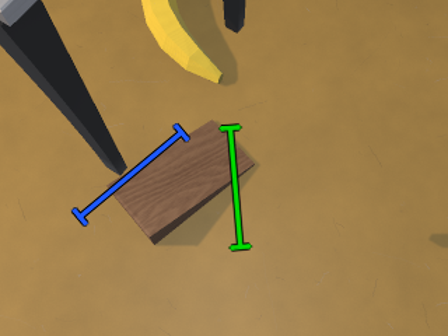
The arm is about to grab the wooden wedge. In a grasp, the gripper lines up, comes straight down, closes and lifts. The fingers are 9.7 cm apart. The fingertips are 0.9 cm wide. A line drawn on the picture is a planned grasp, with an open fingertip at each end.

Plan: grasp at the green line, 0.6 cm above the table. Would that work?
No
